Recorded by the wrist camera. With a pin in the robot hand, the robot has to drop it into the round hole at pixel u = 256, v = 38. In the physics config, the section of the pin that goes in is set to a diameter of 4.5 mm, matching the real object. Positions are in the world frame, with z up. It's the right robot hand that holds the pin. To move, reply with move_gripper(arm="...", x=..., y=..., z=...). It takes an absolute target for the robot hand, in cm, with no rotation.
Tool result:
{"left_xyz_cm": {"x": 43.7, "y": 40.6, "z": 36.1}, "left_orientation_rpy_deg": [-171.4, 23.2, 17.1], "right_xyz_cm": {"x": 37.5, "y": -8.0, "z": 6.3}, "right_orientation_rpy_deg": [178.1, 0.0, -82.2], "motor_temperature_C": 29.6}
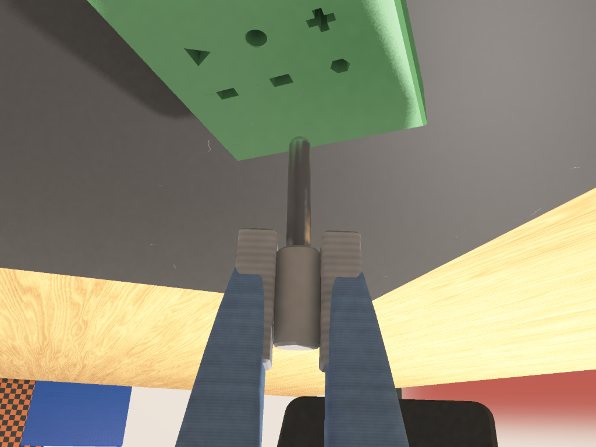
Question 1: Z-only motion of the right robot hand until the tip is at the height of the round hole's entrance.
move_gripper(arm="right", x=37.5, y=-8.0, z=3.7)
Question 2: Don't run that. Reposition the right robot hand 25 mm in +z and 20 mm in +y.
move_gripper(arm="right", x=37.5, y=-6.0, z=8.8)
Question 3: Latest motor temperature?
29.6 C
